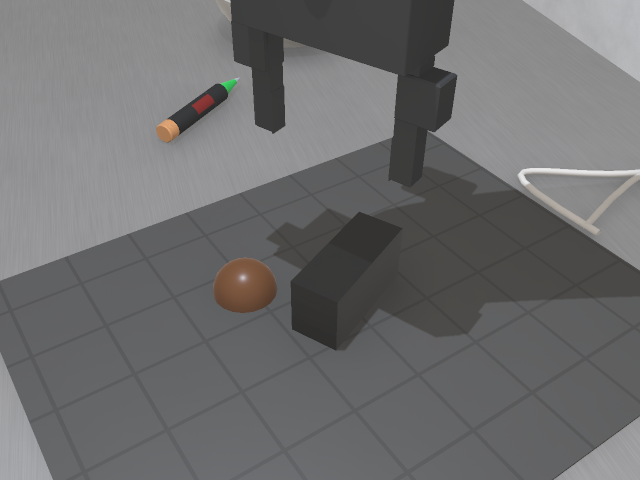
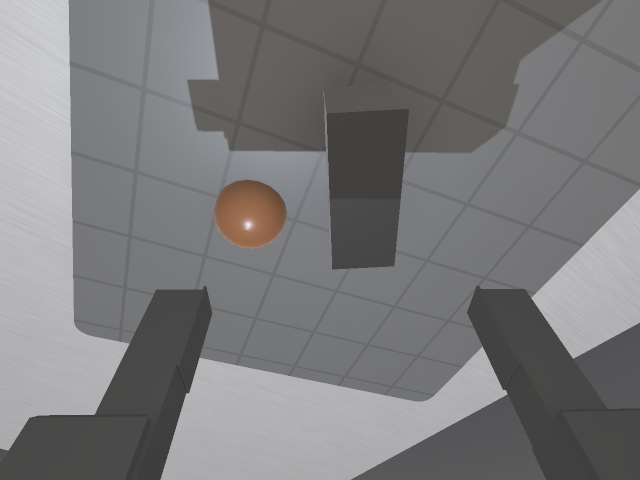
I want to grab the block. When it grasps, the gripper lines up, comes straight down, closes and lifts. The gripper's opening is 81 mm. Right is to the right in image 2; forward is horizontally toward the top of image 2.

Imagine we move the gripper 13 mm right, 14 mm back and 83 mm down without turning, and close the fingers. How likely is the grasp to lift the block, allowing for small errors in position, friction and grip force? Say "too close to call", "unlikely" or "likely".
likely

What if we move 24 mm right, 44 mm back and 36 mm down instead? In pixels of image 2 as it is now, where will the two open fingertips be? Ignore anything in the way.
[297, 312] and [472, 311]

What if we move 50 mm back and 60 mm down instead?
[252, 285] and [407, 285]
